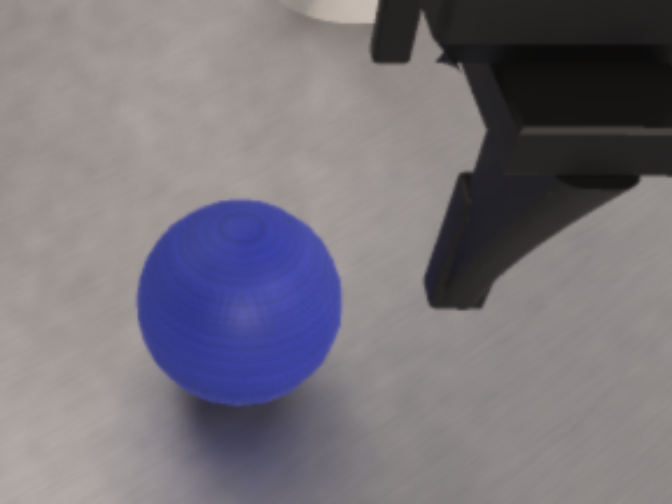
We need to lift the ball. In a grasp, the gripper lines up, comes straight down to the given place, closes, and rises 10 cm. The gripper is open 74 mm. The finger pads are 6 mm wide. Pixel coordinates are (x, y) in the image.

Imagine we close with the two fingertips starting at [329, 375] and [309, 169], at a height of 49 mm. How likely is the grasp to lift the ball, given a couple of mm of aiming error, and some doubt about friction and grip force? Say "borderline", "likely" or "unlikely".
unlikely
